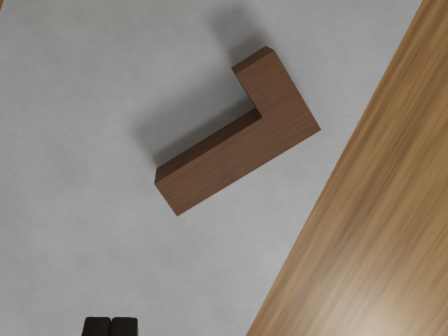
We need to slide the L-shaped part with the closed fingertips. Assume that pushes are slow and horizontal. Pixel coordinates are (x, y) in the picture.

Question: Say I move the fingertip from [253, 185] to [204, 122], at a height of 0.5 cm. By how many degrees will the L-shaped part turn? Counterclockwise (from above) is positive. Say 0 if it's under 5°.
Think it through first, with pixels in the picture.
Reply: In the picture, it goes mostly up.
The center of mass is at [240, 134].
The push's line passes left of the center of mass.
Pushing up, left of the center of mass, turns it clockwise.
Answer: -40
